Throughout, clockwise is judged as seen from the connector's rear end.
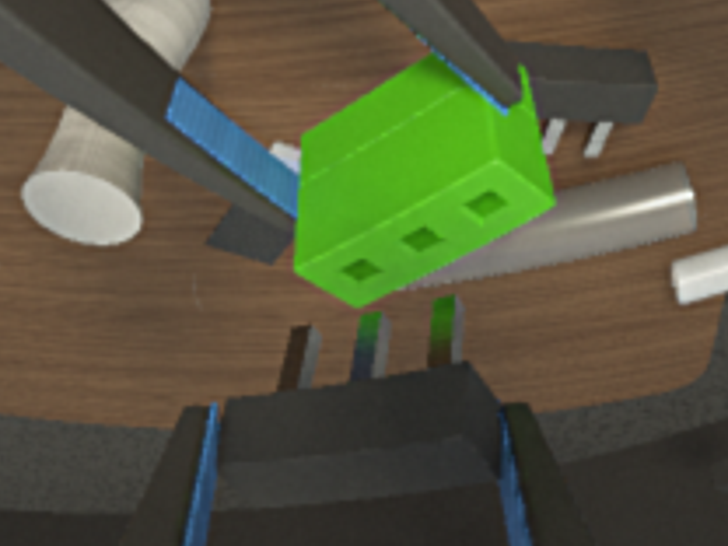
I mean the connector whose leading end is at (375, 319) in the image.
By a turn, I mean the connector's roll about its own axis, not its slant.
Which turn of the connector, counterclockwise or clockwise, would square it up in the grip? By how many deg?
clockwise, 25.7°
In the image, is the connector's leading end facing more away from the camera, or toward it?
away
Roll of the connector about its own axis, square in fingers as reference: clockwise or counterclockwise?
counterclockwise
